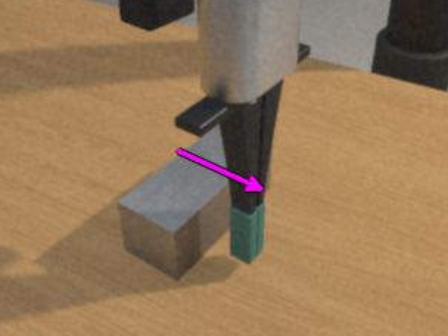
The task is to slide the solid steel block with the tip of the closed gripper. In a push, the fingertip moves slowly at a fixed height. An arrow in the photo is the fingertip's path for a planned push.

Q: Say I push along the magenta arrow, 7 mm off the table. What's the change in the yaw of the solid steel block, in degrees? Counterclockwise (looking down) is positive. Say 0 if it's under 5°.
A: -41

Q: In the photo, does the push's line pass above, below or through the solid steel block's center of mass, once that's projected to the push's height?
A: Above it

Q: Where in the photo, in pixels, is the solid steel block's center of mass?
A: (201, 194)

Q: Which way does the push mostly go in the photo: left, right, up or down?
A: right

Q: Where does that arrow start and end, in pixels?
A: From (179, 151) to (260, 188)
